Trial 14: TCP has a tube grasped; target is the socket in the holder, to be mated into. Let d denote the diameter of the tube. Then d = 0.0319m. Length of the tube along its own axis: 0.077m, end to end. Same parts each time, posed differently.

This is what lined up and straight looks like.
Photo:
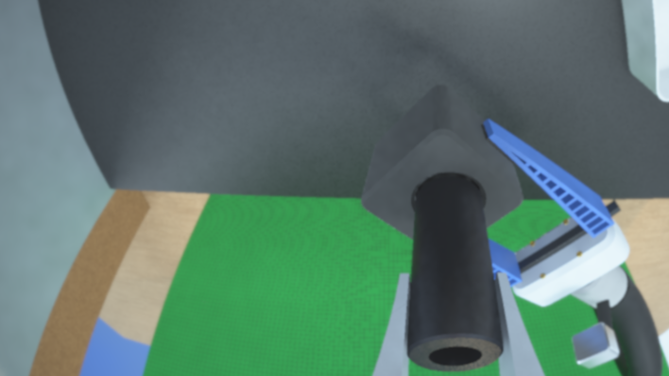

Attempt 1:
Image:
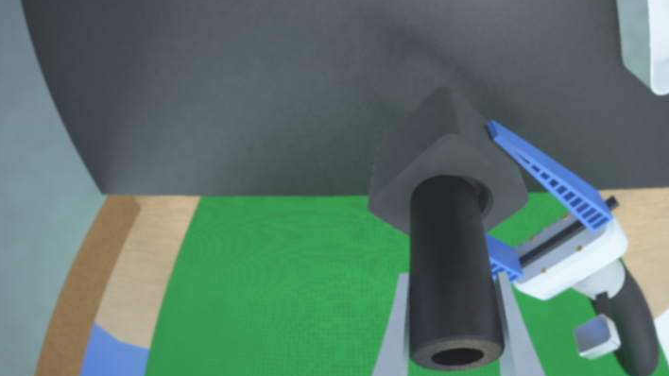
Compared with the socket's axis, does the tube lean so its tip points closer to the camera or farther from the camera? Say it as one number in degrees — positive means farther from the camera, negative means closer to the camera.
0
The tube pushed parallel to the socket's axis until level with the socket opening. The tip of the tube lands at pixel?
[443, 201]

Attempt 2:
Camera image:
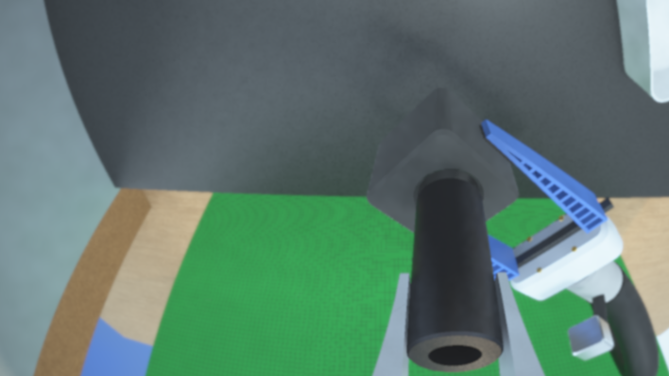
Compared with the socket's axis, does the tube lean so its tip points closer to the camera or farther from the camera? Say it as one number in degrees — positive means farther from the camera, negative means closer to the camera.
1
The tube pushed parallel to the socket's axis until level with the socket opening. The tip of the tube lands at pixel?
[448, 190]

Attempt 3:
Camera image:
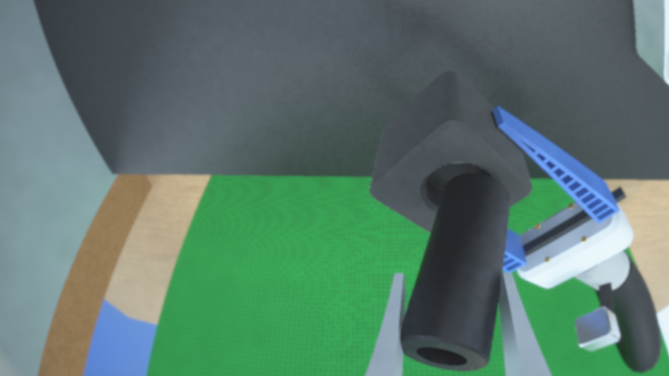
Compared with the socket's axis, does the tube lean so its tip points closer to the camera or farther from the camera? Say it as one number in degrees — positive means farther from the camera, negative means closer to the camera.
2
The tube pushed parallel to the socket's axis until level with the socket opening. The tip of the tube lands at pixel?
[475, 191]

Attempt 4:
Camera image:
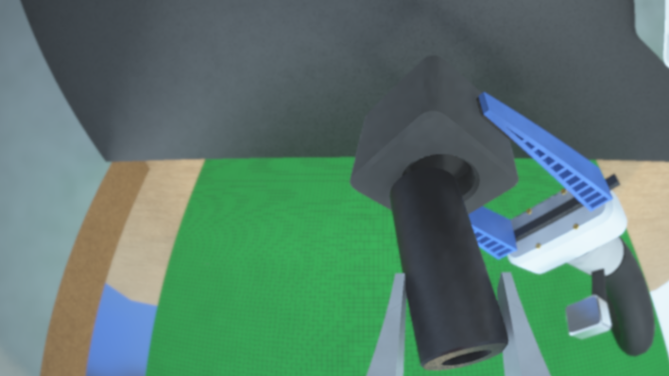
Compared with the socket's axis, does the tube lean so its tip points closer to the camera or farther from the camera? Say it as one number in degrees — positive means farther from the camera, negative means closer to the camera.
0
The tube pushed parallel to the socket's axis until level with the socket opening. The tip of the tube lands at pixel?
[424, 187]

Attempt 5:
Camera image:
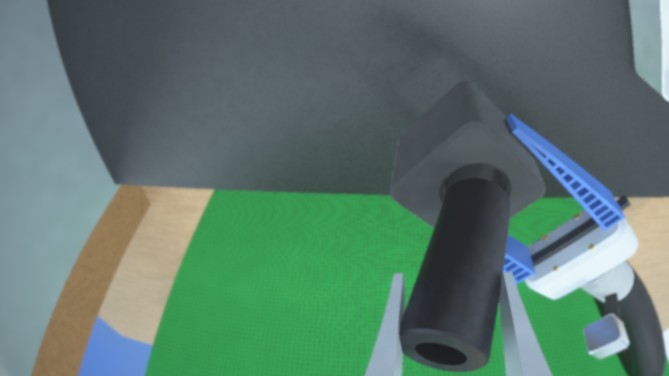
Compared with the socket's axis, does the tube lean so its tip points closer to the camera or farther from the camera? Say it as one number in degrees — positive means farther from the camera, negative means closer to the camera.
3
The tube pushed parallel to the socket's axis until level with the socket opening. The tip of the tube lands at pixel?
[475, 192]

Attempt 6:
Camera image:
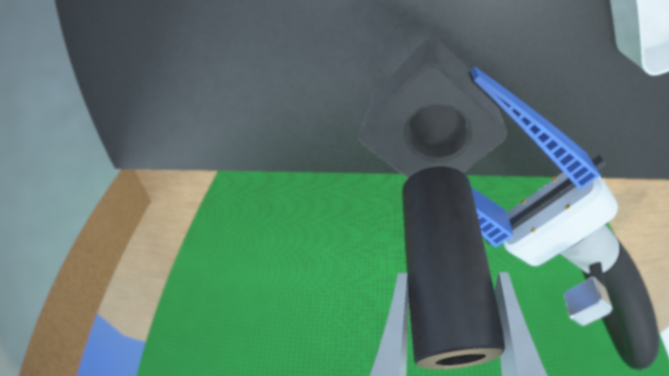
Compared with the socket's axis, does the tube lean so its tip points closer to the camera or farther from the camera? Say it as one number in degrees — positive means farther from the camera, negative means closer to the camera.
-10
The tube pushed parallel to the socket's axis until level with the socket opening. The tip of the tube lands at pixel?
[436, 150]
